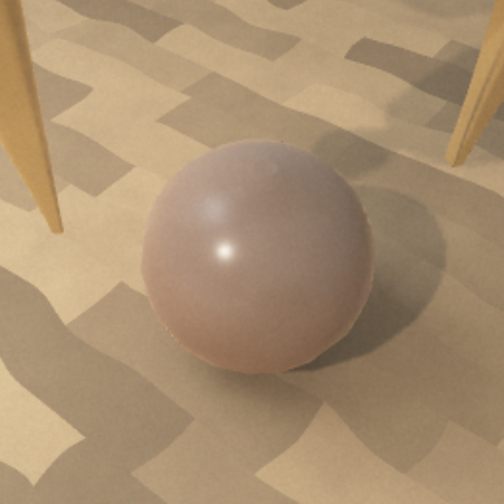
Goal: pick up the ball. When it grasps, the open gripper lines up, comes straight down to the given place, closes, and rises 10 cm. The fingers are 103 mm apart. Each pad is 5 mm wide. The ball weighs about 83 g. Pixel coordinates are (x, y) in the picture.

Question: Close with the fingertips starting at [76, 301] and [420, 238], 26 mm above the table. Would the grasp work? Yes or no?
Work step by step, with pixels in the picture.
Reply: Way in: clear.
The fingers overlap it by 38 mm from their tips.
Width at the pads: 64 mm
Once gripped, the pads press on it head-on.
Weight: about 83 g
Center of mass: [255, 256], 1 mm horizontally from the middle of where it's gripped
The pads can hold that.
Answer: Yes
